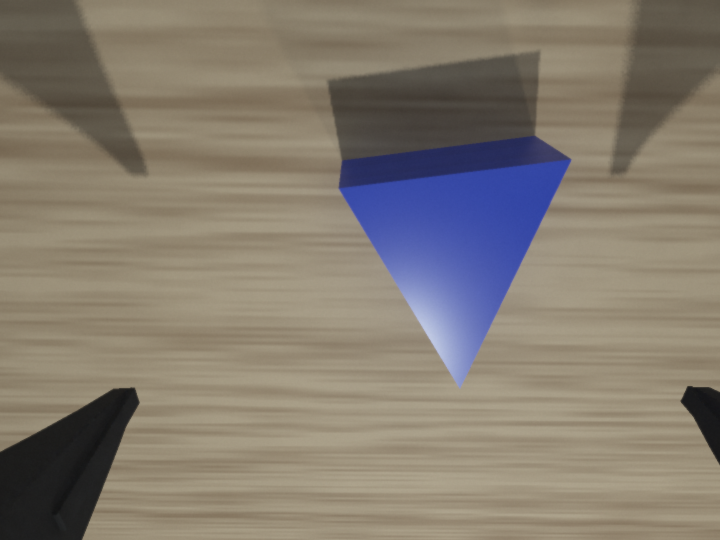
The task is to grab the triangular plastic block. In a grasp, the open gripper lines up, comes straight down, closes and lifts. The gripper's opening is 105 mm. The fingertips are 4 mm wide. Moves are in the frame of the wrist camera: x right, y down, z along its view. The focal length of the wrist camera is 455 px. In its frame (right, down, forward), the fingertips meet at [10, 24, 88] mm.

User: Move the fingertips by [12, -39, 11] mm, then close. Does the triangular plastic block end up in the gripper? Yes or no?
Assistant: Yes

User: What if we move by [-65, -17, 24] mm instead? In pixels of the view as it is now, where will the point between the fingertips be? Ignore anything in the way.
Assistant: [134, 296]

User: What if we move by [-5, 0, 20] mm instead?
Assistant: [382, 371]
